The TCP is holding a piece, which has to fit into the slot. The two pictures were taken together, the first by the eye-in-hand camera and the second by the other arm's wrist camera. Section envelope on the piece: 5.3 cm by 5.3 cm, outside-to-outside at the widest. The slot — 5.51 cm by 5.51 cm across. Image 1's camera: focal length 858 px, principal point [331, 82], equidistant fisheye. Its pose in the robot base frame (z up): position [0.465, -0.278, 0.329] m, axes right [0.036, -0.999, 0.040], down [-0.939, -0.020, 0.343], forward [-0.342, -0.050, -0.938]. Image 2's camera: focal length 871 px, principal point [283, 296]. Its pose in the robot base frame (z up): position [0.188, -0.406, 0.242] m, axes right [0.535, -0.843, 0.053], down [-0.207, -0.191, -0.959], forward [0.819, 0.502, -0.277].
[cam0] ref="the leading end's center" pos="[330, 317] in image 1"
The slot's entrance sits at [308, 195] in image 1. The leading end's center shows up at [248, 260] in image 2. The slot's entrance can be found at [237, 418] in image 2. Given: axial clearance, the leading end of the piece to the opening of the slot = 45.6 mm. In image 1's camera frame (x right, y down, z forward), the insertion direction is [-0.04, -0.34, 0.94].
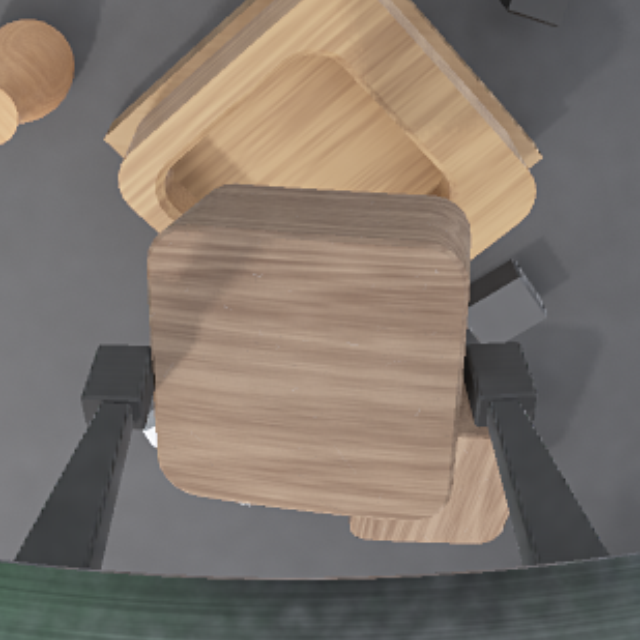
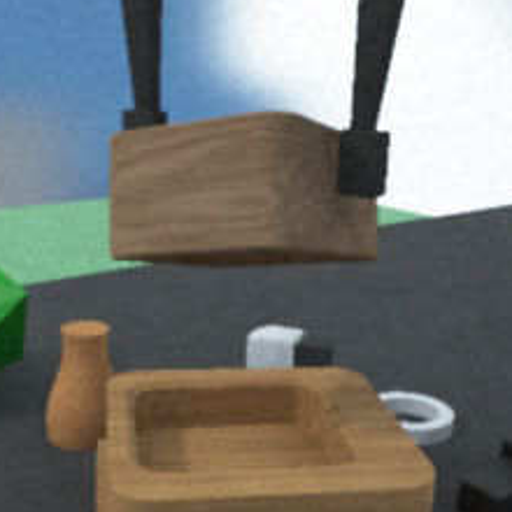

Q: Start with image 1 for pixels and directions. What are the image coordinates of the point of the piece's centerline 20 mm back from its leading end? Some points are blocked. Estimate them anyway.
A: [311, 359]
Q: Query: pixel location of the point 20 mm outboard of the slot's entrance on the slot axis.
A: [310, 237]
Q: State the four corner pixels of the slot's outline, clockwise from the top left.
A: [148, 188], [317, 42], [466, 200], [301, 325]
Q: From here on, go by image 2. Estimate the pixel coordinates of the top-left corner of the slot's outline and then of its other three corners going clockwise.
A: [132, 382], [313, 378], [363, 460], [139, 470]
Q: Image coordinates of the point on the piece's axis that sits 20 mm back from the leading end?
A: [247, 181]
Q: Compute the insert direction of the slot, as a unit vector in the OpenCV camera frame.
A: [-0.05, 0.96, 0.28]
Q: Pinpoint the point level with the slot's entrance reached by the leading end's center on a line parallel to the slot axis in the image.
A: [241, 426]
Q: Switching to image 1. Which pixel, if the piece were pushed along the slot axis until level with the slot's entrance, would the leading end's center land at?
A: [323, 208]
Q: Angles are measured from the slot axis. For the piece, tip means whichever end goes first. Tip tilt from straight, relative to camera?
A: 13.7° away from the camera.
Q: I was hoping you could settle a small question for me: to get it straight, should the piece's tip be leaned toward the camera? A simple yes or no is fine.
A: Yes
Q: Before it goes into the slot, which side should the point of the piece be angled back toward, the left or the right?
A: It should be angled back toward the left.
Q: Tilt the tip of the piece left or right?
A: Left
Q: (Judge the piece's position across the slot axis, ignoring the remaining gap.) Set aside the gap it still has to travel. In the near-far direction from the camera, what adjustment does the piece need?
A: Move it nearer the camera.
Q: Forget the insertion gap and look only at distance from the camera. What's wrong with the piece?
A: Too far from the camera.
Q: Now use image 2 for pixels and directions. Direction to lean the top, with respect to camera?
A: Toward the camera.
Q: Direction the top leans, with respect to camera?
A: Away from the camera.
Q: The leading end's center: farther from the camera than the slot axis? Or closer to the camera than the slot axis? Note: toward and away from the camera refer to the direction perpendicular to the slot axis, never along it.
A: Closer
